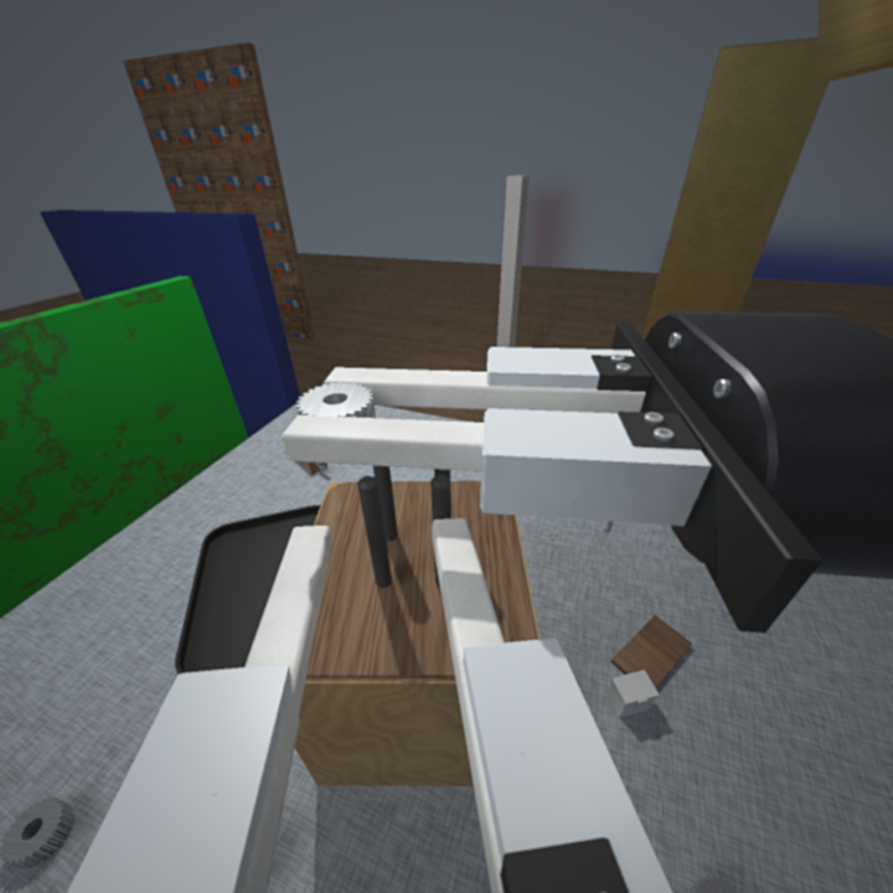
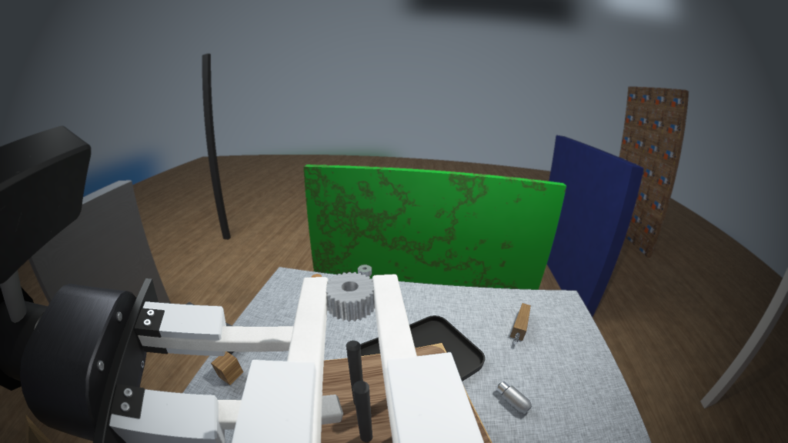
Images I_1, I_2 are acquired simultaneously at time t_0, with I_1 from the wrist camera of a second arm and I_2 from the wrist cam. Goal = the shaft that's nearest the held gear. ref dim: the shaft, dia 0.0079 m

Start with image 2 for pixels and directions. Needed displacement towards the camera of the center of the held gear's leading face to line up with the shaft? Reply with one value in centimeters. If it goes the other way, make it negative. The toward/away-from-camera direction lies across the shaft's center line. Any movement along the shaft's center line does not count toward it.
0.65
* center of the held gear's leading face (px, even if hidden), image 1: (341, 428)
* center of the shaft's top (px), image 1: (366, 479)
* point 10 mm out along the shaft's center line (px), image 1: (363, 458)
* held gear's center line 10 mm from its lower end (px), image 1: (336, 403)
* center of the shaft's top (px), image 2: (353, 343)
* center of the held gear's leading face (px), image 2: (351, 304)
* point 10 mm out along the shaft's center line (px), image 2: (351, 331)
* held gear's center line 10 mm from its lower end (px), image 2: (350, 289)
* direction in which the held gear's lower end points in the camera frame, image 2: [-0.03, 0.91, 0.41]
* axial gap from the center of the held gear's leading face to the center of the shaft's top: 2.28 cm
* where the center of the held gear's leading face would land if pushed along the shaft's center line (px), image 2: (353, 335)
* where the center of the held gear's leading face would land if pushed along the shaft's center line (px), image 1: (350, 477)
